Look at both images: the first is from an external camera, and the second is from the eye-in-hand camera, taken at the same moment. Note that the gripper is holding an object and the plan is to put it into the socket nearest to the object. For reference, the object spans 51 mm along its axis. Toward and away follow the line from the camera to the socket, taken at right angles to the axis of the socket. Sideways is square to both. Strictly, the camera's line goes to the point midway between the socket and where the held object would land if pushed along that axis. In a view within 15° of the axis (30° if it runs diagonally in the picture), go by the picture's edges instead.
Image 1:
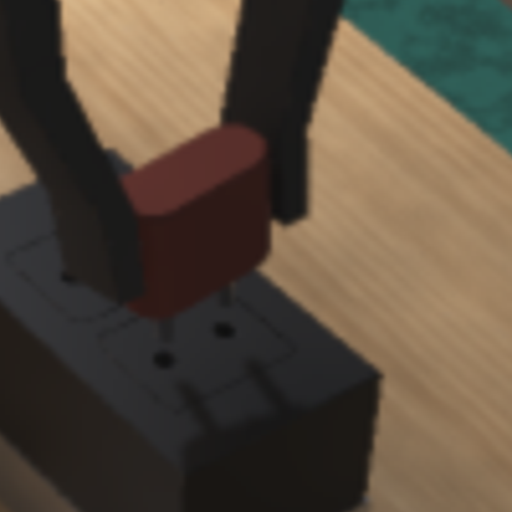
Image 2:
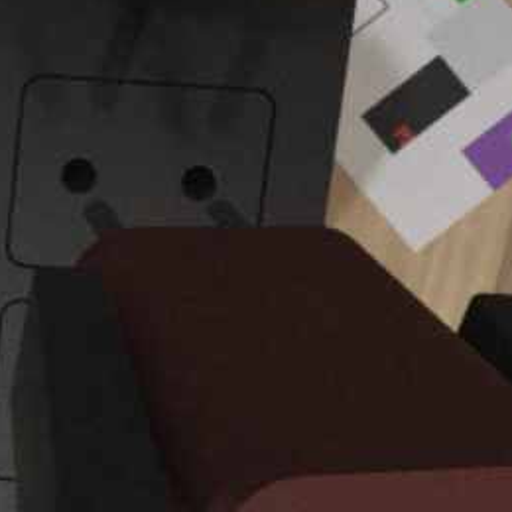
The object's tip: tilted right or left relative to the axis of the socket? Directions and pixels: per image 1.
right
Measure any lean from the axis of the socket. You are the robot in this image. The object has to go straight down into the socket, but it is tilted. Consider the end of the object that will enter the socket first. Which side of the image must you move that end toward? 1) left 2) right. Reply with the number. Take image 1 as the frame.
1
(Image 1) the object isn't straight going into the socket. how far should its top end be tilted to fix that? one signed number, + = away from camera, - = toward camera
+4.2°
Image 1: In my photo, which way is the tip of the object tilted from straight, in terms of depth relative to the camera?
Away from the camera
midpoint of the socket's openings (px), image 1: (195, 345)
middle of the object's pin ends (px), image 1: (196, 320)
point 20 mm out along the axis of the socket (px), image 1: (200, 284)
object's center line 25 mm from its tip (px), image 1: (193, 247)
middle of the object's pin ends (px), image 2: (157, 211)
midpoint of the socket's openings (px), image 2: (139, 179)
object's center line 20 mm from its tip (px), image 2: (230, 307)
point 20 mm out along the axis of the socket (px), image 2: (189, 262)
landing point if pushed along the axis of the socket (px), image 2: (139, 181)
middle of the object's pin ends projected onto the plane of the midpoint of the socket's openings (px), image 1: (194, 344)
